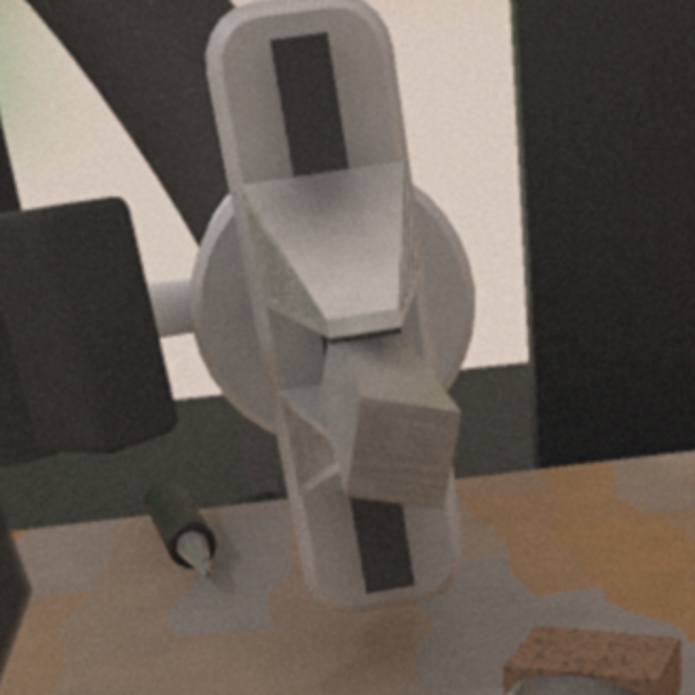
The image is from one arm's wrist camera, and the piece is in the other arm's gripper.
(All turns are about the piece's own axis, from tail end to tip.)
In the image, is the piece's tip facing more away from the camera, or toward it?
toward

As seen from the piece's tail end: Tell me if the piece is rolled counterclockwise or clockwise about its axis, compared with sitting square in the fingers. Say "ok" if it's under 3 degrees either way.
counterclockwise
